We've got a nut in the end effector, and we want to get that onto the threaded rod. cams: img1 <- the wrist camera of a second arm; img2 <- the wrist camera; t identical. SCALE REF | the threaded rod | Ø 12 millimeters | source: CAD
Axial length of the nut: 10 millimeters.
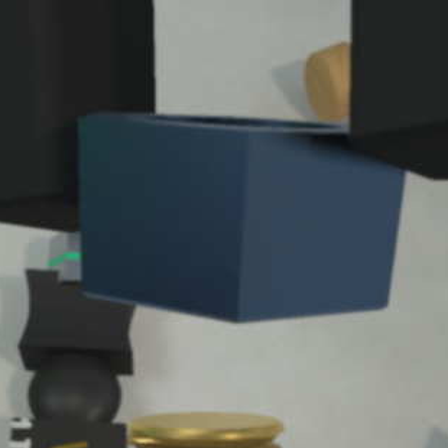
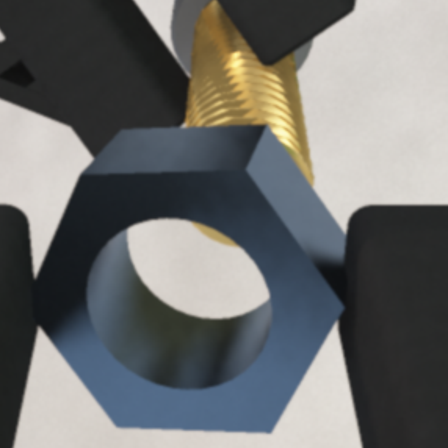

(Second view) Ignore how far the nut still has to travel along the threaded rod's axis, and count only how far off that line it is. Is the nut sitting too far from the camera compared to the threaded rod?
No

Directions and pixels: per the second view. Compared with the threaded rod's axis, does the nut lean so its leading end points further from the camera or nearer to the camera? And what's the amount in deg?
9° further

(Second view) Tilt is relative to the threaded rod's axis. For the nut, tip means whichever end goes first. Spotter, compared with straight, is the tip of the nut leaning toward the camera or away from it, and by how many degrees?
Away from the camera, 9°

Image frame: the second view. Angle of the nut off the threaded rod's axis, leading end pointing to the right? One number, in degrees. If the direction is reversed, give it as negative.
10

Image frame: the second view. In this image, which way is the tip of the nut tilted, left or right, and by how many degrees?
Right, 10 degrees

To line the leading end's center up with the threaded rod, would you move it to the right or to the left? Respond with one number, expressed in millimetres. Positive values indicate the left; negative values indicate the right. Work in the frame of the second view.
-3

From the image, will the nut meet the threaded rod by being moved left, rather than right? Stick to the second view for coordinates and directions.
No

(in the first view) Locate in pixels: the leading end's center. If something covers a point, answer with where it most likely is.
(232, 285)

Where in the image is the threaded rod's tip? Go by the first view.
(205, 419)

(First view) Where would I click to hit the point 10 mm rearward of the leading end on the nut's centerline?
(242, 125)

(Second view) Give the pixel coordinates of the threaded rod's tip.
(246, 194)

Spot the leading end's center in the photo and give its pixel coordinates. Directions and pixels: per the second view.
(207, 244)

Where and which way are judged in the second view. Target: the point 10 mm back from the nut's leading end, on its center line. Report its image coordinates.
(178, 305)

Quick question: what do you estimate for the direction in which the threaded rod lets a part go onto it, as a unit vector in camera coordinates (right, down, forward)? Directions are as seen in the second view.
[0.04, -0.44, 0.90]

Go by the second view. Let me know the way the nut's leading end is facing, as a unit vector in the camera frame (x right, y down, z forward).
[0.22, -0.29, 0.93]

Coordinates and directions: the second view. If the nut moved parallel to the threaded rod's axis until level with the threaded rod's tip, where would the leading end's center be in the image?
(209, 182)

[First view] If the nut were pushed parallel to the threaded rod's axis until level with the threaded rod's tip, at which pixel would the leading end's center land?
(231, 424)
